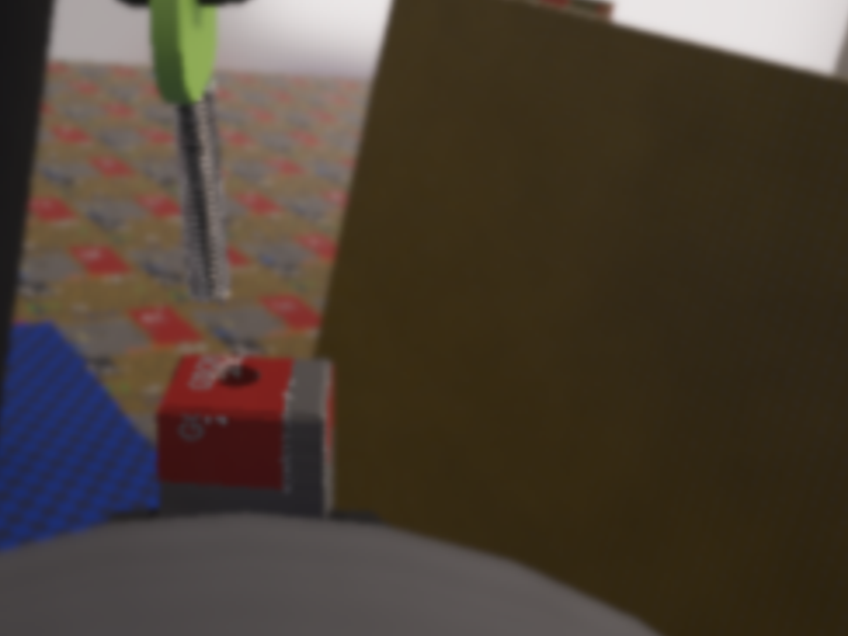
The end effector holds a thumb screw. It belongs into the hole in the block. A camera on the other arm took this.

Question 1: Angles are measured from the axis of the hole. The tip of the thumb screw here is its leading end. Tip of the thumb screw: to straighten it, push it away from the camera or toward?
Toward
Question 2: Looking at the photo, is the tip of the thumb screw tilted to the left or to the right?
To the right.
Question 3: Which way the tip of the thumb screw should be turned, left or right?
It should be turned to the left.
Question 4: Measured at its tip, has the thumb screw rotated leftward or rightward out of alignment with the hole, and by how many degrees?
Rightward, 3°
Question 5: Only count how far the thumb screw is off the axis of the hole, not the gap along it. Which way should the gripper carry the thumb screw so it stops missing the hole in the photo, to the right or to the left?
It should carry it to the right.
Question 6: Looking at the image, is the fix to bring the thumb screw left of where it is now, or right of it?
The fix is to bring it right.
